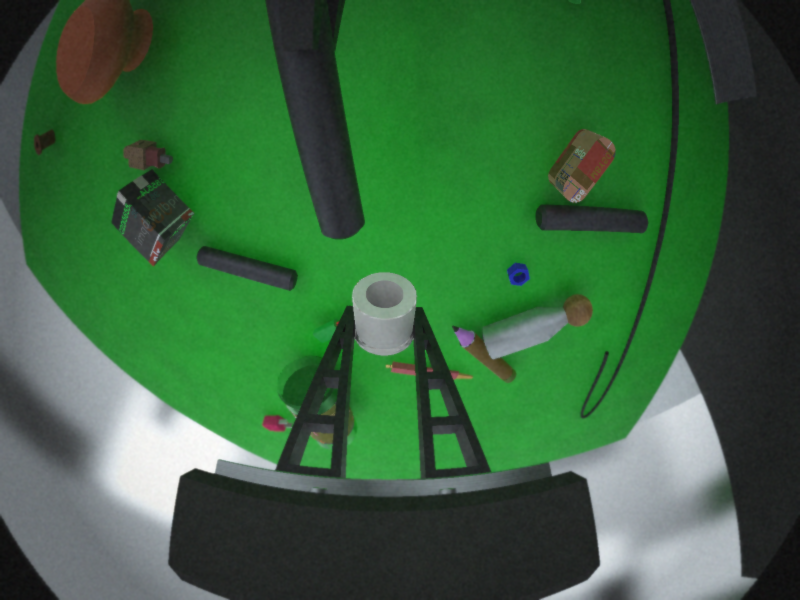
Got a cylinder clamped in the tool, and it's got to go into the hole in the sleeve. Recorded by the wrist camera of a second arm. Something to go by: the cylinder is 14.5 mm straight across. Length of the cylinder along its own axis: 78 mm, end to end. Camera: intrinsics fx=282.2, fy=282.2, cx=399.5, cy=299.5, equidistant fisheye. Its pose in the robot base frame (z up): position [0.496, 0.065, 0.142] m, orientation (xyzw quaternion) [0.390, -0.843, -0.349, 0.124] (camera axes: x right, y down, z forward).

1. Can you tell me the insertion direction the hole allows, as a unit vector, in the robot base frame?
[-0.71, 0.71, -0.07]
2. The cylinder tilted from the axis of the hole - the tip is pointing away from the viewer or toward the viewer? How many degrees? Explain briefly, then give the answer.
If it were straight, the cylinder would be seen about 57° from end-on
It's seen about 59° from end-on
Its back end leans 59 - 57 = 2° away from the viewer, so its tip points toward the viewer
Answer: Toward, 2°
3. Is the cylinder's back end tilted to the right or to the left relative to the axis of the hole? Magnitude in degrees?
Left, 8°
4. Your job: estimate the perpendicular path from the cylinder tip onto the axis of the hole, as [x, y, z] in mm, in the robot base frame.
[-9.4, -9.6, -2.2]
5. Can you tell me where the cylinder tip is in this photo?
[344, 230]
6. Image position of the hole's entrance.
[384, 293]
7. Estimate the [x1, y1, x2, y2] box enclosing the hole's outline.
[365, 280, 403, 308]
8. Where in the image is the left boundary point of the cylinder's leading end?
[328, 233]
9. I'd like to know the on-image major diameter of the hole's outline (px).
38 px
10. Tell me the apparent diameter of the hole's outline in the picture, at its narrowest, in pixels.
28 px
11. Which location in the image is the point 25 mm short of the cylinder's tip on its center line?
[326, 158]
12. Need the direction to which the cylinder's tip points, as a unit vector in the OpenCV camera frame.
[0.09, 0.68, 0.73]
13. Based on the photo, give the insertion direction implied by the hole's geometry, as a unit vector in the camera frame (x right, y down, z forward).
[-0.05, 0.67, 0.74]
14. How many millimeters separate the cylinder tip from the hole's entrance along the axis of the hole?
30.5 mm
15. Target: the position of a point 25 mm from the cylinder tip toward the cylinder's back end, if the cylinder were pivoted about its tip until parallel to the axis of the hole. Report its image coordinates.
[339, 157]
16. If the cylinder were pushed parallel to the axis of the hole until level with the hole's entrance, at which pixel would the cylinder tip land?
[350, 294]
